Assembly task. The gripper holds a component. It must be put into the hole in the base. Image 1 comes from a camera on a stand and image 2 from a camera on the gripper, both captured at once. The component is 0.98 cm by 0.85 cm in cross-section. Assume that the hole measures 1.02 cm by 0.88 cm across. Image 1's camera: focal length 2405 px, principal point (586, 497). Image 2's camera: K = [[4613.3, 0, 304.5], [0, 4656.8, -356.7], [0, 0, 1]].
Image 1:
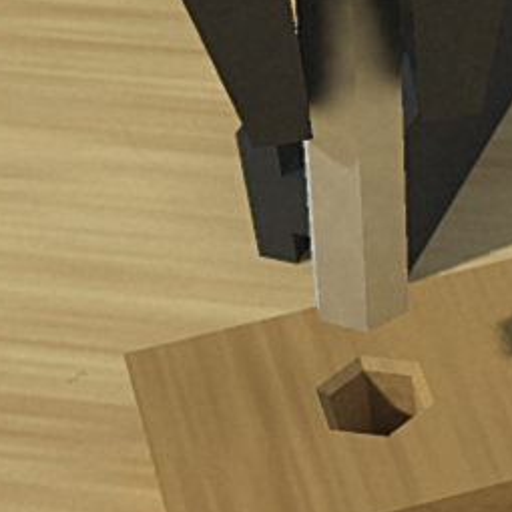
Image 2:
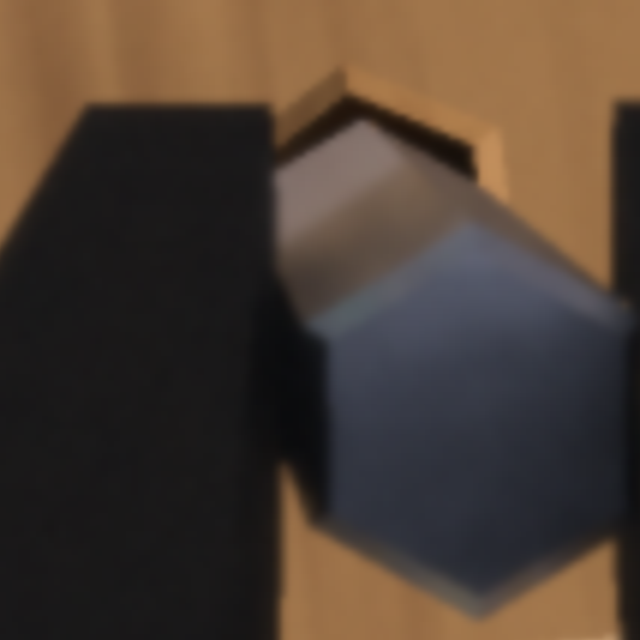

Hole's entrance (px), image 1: (374, 395)
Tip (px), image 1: (361, 303)
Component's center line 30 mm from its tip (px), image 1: (348, 46)
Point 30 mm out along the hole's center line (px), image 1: (337, 162)
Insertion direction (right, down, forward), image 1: [0.05, 0.68, 0.73]
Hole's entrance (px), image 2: (366, 230)
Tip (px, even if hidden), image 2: (364, 263)
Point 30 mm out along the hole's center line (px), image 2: (350, 320)
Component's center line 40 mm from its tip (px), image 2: (462, 402)
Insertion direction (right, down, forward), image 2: [0.03, 0.04, 1.00]
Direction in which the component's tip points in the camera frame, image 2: [-0.05, 0.04, 1.00]
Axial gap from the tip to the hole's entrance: 12.5 mm
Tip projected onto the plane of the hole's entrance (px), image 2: (369, 230)
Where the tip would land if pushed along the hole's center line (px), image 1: (375, 395)
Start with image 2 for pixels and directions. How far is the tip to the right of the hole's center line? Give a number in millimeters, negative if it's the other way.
+0.1
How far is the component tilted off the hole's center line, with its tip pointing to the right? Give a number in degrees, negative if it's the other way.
-4.6
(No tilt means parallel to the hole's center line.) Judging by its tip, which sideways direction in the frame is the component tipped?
Left
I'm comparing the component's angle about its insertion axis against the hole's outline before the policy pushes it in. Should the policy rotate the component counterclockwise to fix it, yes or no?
Yes.
